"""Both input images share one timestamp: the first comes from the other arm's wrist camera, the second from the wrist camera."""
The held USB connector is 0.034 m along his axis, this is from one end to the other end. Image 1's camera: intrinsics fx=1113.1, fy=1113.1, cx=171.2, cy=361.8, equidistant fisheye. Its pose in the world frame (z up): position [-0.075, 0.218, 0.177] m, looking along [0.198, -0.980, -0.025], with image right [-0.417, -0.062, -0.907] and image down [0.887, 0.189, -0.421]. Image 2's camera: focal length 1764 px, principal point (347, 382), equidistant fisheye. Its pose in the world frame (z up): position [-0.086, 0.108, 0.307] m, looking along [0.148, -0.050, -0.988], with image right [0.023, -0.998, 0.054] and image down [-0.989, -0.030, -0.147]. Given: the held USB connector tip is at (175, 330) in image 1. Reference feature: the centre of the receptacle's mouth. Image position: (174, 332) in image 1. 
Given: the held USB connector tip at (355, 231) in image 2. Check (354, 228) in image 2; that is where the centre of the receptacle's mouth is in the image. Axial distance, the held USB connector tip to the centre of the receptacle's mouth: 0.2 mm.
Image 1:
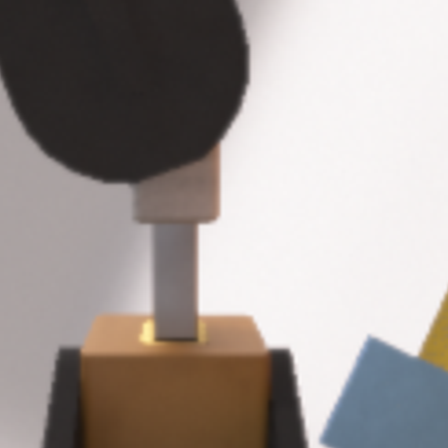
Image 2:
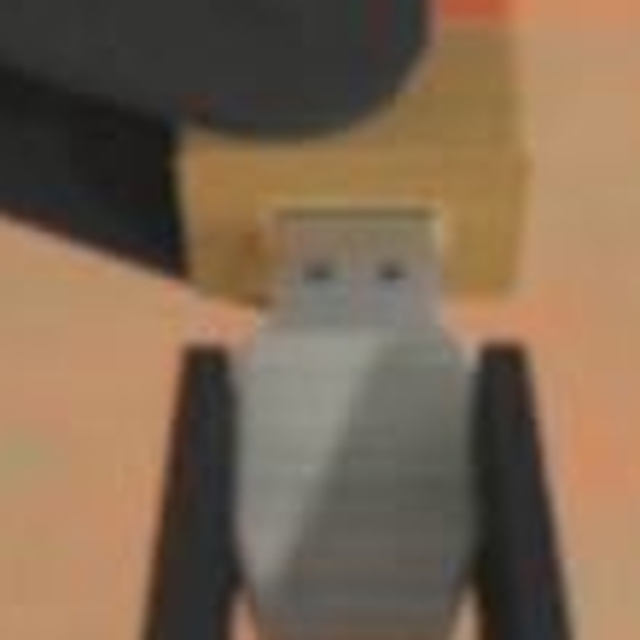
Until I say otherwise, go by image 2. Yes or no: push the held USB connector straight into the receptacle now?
Yes. It's lined up and straight, so slide it straight in.
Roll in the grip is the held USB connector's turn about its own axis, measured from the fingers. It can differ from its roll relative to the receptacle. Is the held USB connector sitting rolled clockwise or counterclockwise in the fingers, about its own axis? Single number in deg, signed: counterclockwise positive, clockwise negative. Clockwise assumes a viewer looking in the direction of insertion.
0
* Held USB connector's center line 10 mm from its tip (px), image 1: (175, 236)
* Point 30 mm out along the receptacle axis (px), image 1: (174, 48)
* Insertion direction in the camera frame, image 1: [0.00, 0.98, 0.19]
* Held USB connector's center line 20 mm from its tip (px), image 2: (354, 456)
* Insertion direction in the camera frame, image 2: [0.00, -0.84, 0.55]
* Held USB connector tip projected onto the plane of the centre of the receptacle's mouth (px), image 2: (355, 229)
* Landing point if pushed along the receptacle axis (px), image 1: (175, 332)
